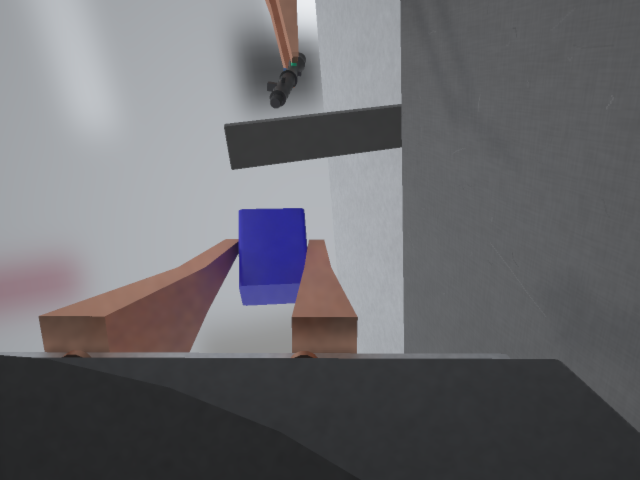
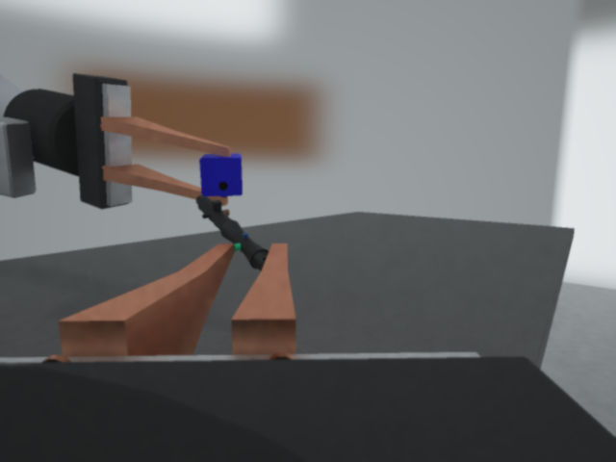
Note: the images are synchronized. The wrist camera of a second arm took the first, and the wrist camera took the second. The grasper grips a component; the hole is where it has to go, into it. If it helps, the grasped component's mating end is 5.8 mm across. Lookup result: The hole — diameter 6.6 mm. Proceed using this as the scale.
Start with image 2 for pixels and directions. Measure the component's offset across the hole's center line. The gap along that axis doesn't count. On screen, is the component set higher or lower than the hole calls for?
higher
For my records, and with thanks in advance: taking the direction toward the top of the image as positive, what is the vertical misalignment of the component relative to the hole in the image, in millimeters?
+2.7 mm
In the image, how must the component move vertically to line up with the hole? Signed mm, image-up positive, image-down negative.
-2.7 mm
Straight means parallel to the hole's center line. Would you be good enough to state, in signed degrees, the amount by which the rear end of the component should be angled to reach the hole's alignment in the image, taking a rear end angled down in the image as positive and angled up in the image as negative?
-14°
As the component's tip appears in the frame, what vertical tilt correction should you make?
Tip tilted down
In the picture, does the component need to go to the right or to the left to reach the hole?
It needs to go to the right.
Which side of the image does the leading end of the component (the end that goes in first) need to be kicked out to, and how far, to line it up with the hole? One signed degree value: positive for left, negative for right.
-26°
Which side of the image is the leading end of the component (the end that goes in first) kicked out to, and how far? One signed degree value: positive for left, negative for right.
26°
